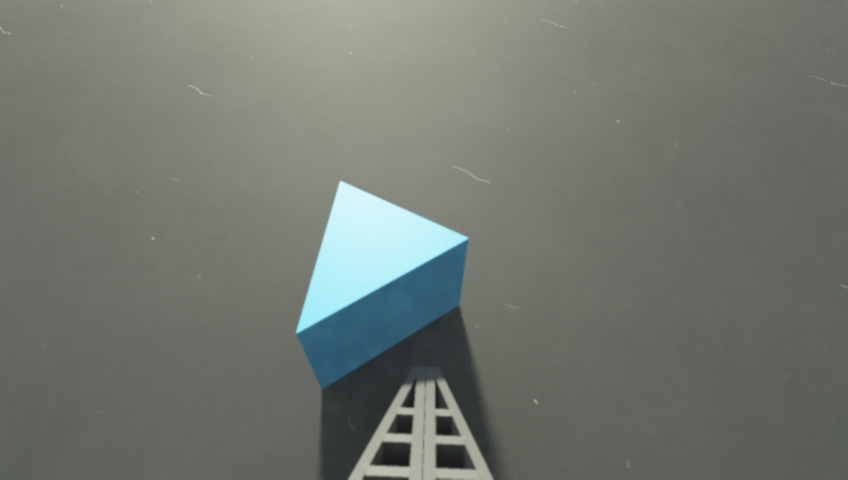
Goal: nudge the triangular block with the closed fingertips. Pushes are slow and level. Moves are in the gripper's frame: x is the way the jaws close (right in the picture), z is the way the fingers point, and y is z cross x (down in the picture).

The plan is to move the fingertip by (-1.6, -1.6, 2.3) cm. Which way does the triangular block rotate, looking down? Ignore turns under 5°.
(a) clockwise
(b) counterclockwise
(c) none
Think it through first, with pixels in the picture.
The push goes from (425, 382) to (385, 305).
In the picture, it goes mostly up.
The center of mass is at (375, 280). Projected to the push's height, it's at (377, 293).
The push's line passes through the center of mass.
Pushing up, through the center of mass, slides it with almost no turn.
Answer: c

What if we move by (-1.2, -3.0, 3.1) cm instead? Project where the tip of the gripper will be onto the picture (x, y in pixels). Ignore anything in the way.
(398, 263)
